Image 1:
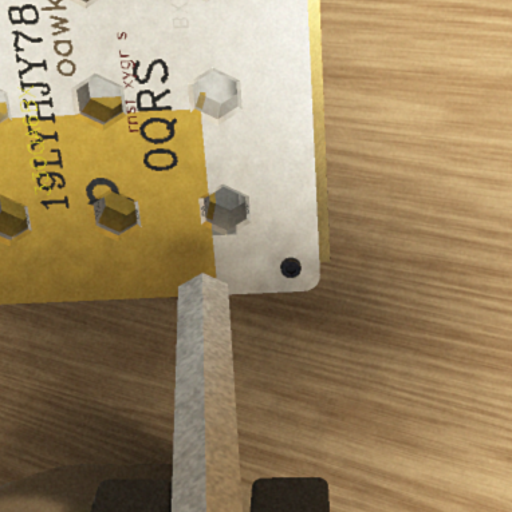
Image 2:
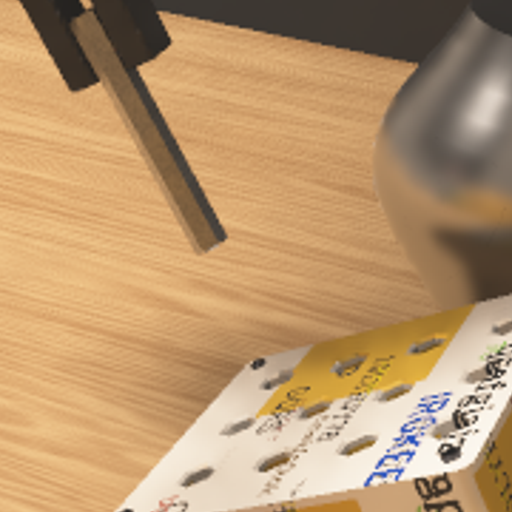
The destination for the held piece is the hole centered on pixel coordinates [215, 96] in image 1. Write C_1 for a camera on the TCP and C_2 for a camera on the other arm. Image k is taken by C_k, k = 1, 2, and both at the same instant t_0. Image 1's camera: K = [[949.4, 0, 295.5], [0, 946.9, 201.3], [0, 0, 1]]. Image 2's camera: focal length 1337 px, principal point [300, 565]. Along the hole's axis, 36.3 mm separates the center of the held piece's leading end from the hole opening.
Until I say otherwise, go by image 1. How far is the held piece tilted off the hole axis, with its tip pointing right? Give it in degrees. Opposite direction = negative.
-6

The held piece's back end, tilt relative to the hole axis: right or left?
Right

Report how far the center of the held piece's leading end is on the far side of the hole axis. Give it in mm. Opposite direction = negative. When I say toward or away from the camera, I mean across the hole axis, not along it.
19.6

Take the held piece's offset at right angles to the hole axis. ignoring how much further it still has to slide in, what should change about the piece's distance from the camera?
make it closer

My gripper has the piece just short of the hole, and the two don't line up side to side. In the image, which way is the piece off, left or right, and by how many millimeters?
Right, 5.3 mm

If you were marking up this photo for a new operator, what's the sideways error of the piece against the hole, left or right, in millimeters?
Right, 5.3 mm

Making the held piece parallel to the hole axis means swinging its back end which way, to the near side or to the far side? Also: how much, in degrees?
0°
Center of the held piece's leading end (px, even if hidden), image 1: [203, 295]
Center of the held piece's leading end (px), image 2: [212, 246]
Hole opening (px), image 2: [239, 424]
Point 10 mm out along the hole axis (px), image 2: [221, 387]
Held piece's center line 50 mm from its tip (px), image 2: [100, 42]
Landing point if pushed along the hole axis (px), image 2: [276, 382]
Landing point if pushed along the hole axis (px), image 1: [221, 201]
